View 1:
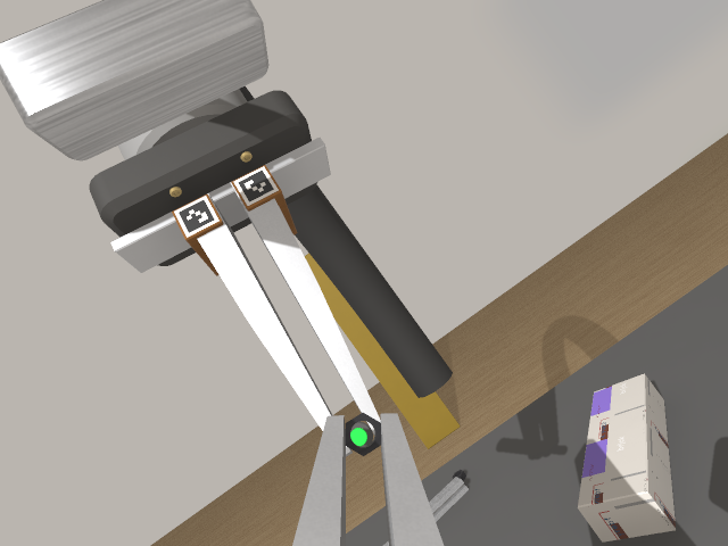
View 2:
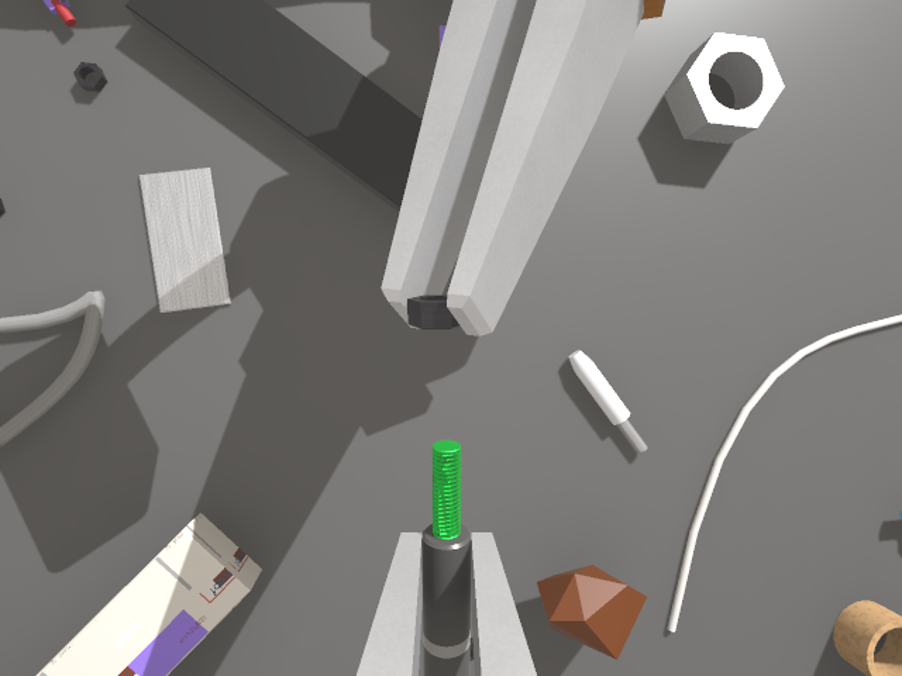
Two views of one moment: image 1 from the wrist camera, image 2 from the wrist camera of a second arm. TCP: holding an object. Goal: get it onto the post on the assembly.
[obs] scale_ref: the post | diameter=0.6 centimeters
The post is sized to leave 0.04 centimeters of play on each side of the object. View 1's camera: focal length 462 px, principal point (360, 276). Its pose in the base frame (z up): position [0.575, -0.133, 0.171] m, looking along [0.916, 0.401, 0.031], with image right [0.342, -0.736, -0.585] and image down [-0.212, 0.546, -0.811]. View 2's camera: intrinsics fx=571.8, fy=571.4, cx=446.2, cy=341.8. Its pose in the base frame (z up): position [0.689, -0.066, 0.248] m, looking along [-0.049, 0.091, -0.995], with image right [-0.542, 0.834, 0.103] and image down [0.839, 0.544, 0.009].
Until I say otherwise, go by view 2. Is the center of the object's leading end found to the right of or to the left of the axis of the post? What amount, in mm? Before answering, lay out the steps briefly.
Leading end at (437, 324), post at (446, 445)
Gap along the axis ≈ 24.9 mm
Pushed straight on, it lands at (437, 446)
Its miss has a component of 9.1 px left
Scale that way ≈ 4.97 px/mm
Offset = 9.1 / 4.97 = 1.8 mm
Answer: Left, 1.8 mm
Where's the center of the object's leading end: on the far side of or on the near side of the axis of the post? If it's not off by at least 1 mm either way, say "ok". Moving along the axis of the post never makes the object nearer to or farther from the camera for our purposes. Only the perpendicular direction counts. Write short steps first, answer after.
Leading end at (437, 324), post at (446, 445)
Gap along the axis ≈ 24.9 mm
Pushed straight on, it lands at (437, 446)
Its miss has a component of 0.7 px to the near side
Scale that way ≈ 2.07 px/mm
Offset = 0.7 / 2.07 = 0.3 mm
Answer: ok
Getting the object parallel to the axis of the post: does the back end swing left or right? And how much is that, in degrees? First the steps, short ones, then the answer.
Leading end at (437, 324)
10 mm back along its center line: (436, 272)
If it were straight, that would be at (436, 272)
The difference has a component of 0.8 px left
At about 5.37 px/mm, that's 0.8 / 5.37 = 0.1 mm
Its back end leans asin(0.1 / 10) = 1° that way, so its leading end points right
Answer: Right, 1°
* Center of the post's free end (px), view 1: (358, 437)
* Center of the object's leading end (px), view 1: (362, 433)
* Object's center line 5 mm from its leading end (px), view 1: (363, 434)
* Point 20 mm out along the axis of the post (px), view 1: (357, 438)
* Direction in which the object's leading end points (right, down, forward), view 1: [-0.02, 0.30, 0.95]
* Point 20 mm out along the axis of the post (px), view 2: (446, 349)
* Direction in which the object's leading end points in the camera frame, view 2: [0.01, 0.98, 0.21]
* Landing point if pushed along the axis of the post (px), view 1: (362, 433)
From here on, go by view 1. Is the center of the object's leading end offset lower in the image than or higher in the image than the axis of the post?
Higher
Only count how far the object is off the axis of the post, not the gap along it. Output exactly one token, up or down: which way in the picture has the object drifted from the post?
up
